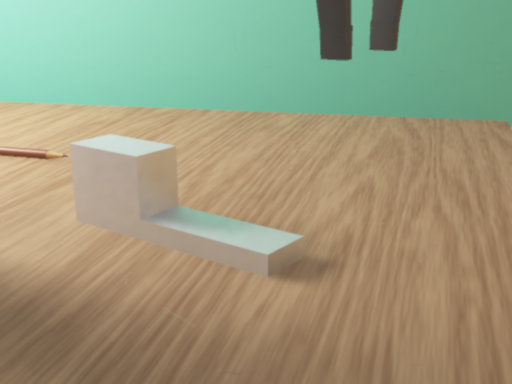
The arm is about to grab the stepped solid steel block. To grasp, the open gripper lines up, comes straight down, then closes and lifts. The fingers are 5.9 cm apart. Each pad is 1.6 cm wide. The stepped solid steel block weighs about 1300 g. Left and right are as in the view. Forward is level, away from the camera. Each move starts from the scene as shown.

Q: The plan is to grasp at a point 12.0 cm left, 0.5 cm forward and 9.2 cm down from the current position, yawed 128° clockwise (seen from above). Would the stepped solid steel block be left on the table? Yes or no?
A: Yes

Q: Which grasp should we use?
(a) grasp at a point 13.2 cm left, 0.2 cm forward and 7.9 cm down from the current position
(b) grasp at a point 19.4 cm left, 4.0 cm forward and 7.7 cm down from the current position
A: (a)

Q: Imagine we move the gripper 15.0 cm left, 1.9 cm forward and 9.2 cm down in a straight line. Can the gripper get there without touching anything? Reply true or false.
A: false

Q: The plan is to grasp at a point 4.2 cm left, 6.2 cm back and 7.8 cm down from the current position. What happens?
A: The fingers miss it, and close on air.

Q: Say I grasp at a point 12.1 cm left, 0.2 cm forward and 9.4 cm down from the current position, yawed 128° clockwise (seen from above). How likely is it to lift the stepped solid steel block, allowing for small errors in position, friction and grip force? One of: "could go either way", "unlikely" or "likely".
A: unlikely

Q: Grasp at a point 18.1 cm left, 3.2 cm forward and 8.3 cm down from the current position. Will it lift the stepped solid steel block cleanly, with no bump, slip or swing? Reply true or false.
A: false
